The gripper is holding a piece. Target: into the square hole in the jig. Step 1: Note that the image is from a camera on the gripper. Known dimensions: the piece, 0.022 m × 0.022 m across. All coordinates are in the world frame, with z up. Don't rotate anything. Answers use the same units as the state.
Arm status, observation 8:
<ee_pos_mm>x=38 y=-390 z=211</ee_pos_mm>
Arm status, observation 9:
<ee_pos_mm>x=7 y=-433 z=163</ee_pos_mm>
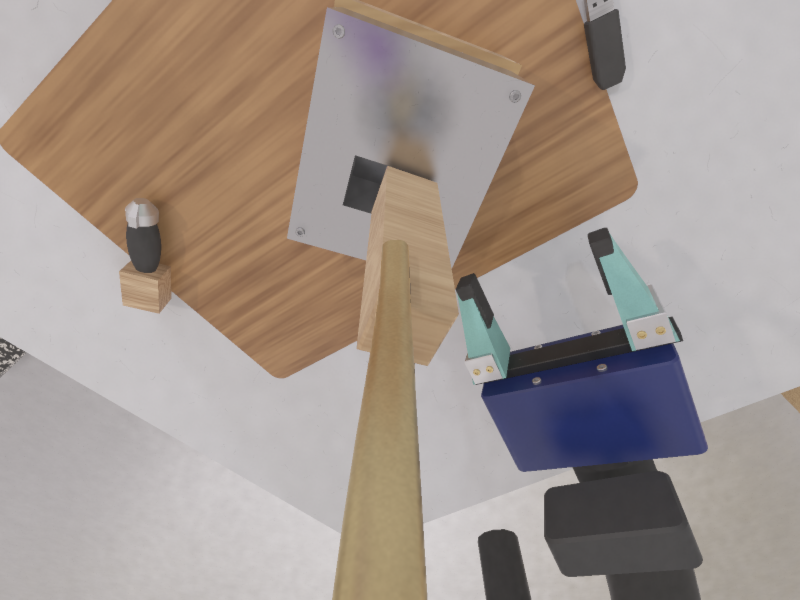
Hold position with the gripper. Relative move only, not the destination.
x=0 y=0 z=0
